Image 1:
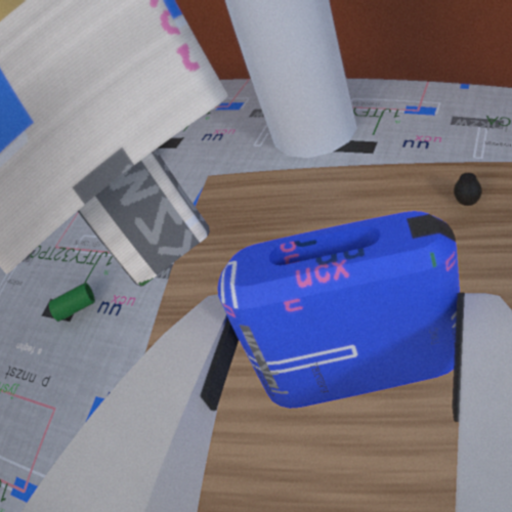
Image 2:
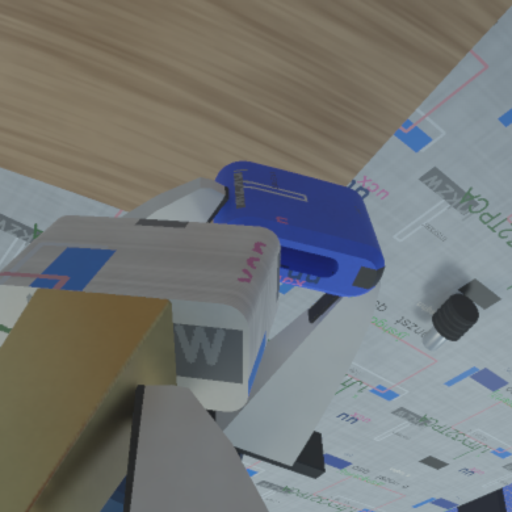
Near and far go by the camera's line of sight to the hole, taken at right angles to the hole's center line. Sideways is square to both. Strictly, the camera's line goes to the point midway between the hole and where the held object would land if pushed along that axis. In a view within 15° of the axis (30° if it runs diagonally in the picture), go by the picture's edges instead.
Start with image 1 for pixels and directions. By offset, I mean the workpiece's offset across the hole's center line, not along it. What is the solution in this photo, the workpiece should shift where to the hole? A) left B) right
B
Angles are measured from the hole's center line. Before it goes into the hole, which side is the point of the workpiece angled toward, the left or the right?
It's angled toward the right.
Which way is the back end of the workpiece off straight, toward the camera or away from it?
Away from the camera, by 11°.
